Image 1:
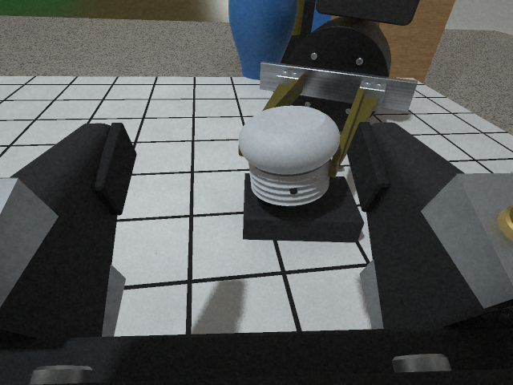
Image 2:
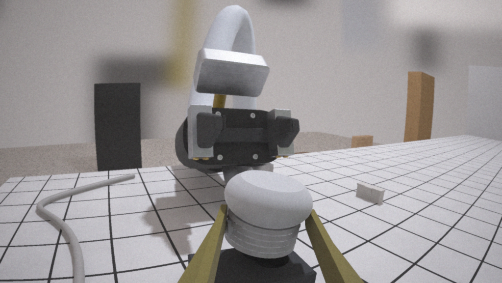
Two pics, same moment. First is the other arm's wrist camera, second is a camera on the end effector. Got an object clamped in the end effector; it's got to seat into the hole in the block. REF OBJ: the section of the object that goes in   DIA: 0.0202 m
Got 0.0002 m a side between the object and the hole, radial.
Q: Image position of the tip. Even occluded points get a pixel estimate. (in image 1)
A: [289, 196]
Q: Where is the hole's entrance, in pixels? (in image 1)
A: [275, 195]
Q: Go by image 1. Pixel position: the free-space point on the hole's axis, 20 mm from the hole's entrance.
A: [278, 165]
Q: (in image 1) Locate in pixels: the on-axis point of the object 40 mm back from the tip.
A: [287, 126]
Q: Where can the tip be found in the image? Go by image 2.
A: [256, 251]
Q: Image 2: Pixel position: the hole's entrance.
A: [271, 257]
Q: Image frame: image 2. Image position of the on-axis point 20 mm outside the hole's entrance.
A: [273, 227]
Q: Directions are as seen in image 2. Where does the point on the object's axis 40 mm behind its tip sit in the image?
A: [271, 186]
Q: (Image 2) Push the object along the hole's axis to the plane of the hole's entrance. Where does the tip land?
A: [256, 256]
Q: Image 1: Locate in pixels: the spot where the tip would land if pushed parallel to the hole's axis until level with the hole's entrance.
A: [289, 201]
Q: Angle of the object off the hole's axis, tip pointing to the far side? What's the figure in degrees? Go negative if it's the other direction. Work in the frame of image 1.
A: -2
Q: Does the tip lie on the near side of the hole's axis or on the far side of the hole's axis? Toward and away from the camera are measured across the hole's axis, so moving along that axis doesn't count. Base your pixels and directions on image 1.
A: Near side
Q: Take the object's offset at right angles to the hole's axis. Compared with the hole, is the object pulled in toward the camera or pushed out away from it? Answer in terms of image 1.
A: Pulled in
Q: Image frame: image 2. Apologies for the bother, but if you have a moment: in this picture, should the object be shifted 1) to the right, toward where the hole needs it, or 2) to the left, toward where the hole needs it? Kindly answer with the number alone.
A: 1
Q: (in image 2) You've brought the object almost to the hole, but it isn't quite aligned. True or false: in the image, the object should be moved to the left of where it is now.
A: False
